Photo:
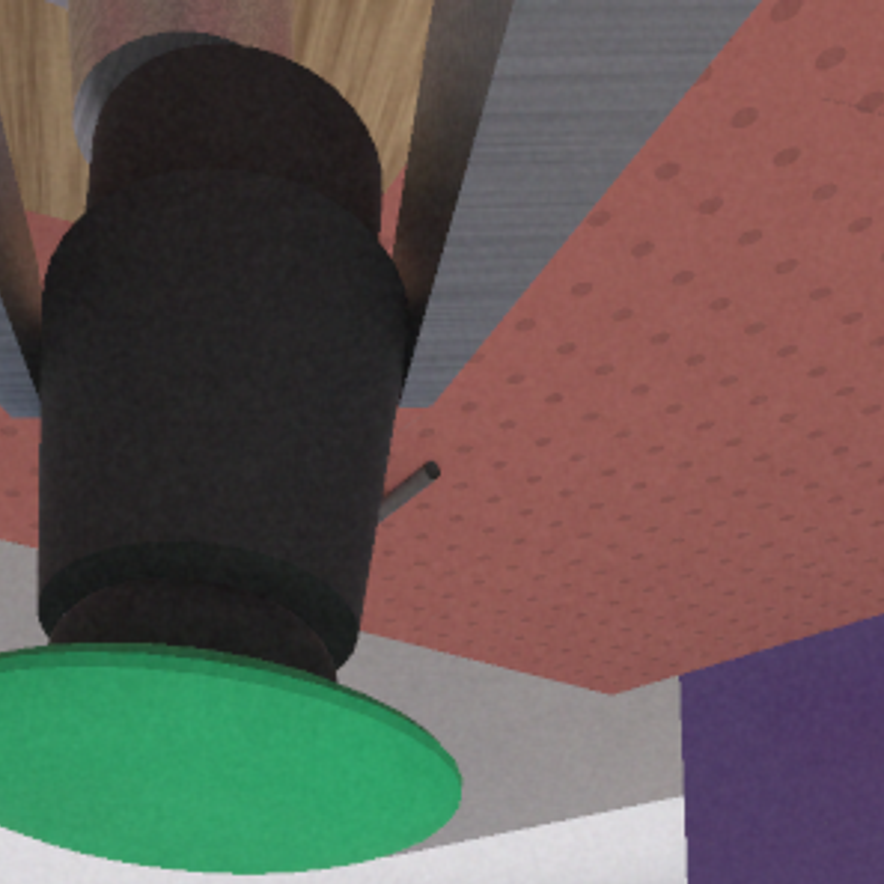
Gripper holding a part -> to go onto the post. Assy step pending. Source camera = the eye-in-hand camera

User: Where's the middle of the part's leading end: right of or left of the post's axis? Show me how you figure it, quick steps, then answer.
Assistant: Leading end at (238, 183), post at (186, 130)
Gap along the axis ≈ 4.8 mm
Pushed straight on, it lands at (235, 132)
Its miss has a component of 49.3 px right
Scale that way ≈ 10.52 px/mm
Offset = 49.3 / 10.52 = 4.7 mm
=> Right
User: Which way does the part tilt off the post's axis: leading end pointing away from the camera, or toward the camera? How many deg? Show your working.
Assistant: If it were straight, the part would be seen about 54° from end-on
It's seen about 48° from end-on
Its tail end leans 54 - 48 = 6° toward the camera, so its leading end points away from the camera
=> 6° away
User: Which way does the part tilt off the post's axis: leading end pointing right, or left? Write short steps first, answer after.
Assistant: Leading end at (238, 183)
50 mm back along its center line: (192, 689)
If it were straight, that would be at (263, 710)
The difference has a component of 69.1 px left
At about 10.64 px/mm, that's 69.1 / 10.64 = 6.5 mm
Its tail end leans asin(6.5 / 50) = 7° that way, so its leading end points right
=> Right
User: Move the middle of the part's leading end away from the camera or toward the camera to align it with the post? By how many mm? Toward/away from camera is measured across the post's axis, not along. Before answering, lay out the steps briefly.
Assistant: Leading end at (238, 183), post at (186, 130)
Gap along the axis ≈ 4.8 mm
Pushed straight on, it lands at (235, 132)
Its miss has a component of 3.6 px away from the camera
Scale that way ≈ 8.41 px/mm
Offset = 3.6 / 8.41 = 0.4 mm
=> 0.4 mm toward
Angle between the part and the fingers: 84°
